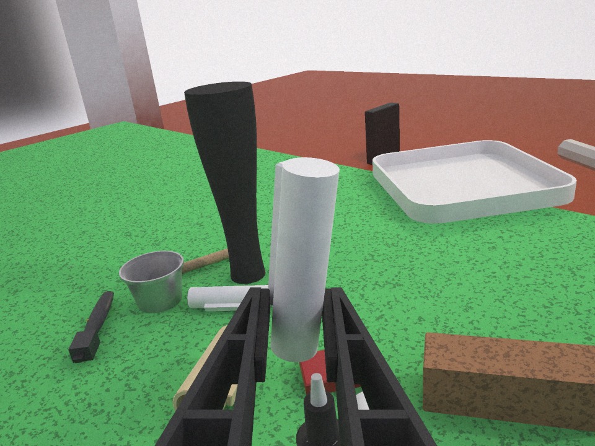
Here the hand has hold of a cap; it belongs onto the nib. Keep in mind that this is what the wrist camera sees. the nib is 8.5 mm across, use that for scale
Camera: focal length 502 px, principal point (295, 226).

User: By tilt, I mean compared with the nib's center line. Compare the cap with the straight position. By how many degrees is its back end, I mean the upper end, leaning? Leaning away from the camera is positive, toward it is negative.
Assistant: -2°
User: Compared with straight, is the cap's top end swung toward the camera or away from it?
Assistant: The top end is swung toward the camera.
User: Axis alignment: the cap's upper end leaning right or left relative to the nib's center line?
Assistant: right
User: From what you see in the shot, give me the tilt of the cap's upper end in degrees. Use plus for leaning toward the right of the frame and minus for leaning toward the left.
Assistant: 10°
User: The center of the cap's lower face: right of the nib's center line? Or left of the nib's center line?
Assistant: left
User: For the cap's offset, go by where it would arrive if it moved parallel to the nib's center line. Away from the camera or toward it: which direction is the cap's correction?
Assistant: Toward the camera.
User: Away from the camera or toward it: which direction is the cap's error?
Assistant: Away from the camera.
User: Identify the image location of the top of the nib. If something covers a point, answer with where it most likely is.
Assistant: (316, 376)
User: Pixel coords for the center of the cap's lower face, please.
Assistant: (294, 346)
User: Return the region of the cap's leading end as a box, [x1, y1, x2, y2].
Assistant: [270, 331, 317, 363]
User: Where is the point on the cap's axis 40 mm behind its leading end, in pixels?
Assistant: (308, 198)
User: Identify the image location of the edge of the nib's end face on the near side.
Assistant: (316, 380)
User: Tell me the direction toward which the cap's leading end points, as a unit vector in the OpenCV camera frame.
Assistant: [-0.08, 0.89, 0.45]
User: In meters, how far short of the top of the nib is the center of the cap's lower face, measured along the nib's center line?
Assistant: 0.0062 m
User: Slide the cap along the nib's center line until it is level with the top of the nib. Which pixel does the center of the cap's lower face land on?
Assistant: (296, 366)
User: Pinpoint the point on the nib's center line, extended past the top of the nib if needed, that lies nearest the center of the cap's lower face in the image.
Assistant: (314, 356)
